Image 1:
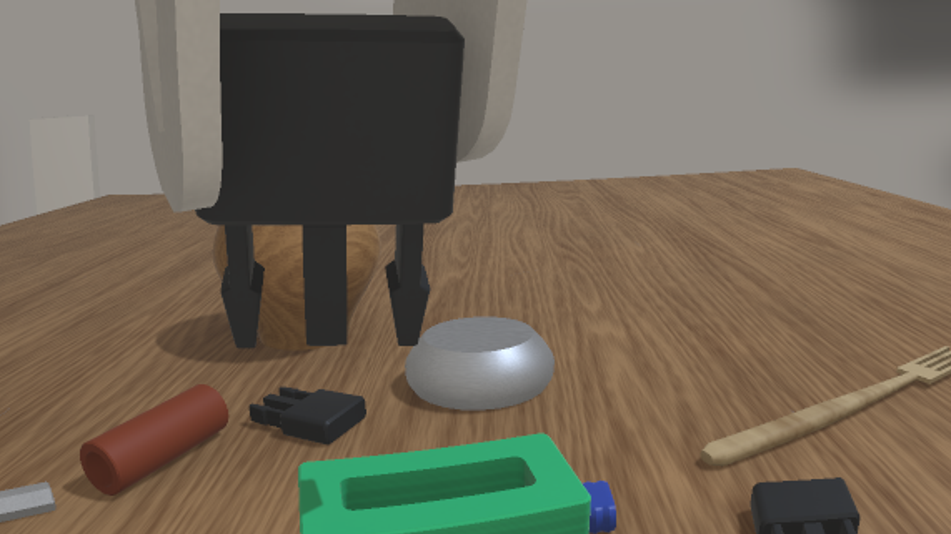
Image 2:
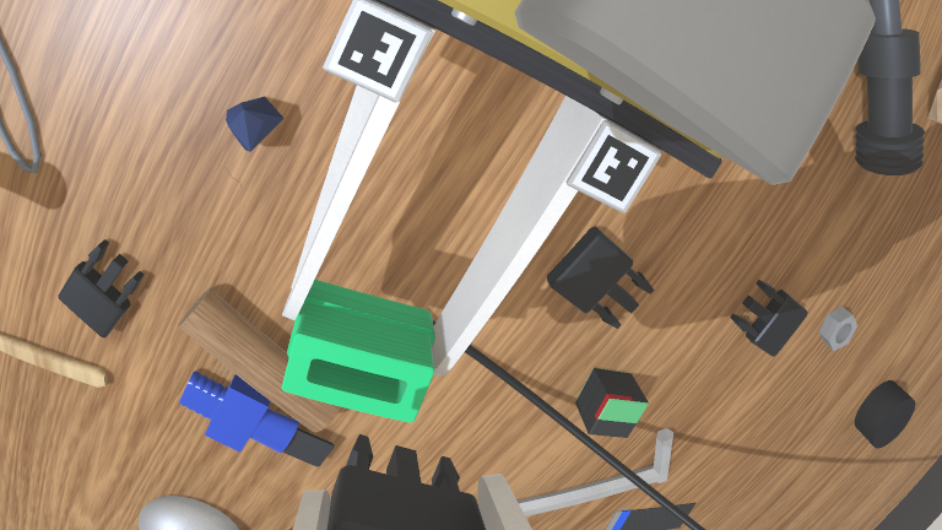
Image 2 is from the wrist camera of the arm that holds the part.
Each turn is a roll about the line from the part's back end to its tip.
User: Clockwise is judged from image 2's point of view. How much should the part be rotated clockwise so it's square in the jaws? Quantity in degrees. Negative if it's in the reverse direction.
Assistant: -22.9
